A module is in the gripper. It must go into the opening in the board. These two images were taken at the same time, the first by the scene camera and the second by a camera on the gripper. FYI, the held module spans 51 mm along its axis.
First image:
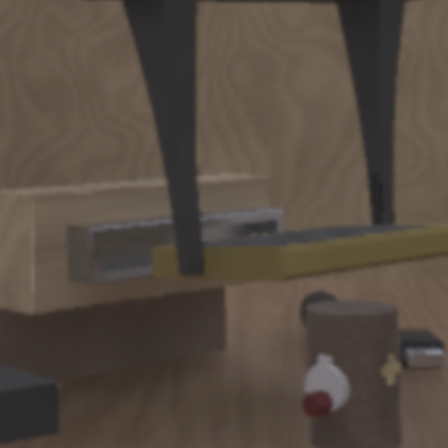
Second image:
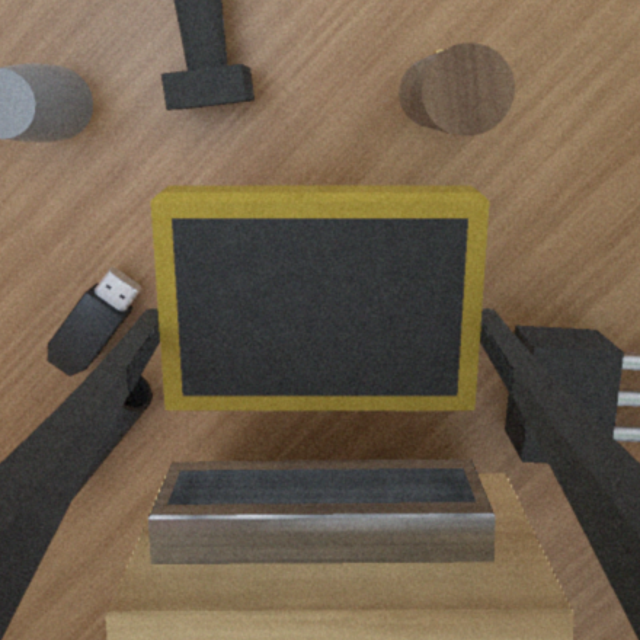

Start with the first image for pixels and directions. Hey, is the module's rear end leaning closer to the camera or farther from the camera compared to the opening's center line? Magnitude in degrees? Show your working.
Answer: If it were straight, the module would be seen about 44° from end-on
It's seen about 43° from end-on
Its rear end leans 44 - 43 = 1° closer to the camera, so its leading end points farther from the camera
Answer: closer, 1°
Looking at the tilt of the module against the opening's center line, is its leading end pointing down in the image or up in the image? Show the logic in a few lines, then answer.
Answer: Leading end at x=243, y=250
50 mm back along its center line: x=374, y=251
If it were straight, that would be at x=377, y=265
The difference has a component of 14.2 px up in the image
At about 3.93 px/mm, that's 14.2 / 3.93 = 3.6 mm
Its rear end leans asin(3.6 / 50) = 4° that way, so its leading end points down in the image
Answer: down
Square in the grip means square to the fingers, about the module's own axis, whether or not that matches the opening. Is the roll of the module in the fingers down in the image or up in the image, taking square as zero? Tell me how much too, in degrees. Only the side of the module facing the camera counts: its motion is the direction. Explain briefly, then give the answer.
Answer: Across its leading end, its midline runs from x=242, y=240 to x=244, y=259
Square in the fingers, that would run from x=242, y=240 to x=244, y=259
So it's rolled about 0°
Answer: 0°
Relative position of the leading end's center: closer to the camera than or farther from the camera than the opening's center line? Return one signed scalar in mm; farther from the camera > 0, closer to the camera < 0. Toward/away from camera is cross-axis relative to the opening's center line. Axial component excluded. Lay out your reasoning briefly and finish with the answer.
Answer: The first image: leading end at x=243, y=250, opening at x=193, y=244
The second image: leading end at x=320, y=402, opening at x=321, y=485
Let g be the gap along the axis, d the offset away from the first image's camera, and s the offset downward in the first image
s ≈ -0.1 mm
In the first image it looks 14.2 mm out along the axis: 0.67 g + 0.74 d = 14.2
In the second image it looks 0.0 mm across the axis (right is positive): -0.98 d + 0.19 s = 0.0
Solving: g = 21.2 mm, d = 0.0 mm
Answer: 0.0
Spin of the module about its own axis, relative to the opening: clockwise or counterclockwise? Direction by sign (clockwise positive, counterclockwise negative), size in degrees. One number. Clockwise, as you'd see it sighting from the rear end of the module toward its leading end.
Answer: 0
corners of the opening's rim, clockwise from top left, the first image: x=100, y=238, x=277, y=219, x=278, y=249, x=101, y=272
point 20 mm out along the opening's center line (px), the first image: x=240, y=250
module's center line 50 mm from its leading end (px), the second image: x=320, y=195
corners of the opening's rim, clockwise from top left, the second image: x=180, y=470, x=463, y=468, x=476, y=502, x=166, y=504
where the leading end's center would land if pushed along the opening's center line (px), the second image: x=321, y=485
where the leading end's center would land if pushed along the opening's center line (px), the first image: x=193, y=244
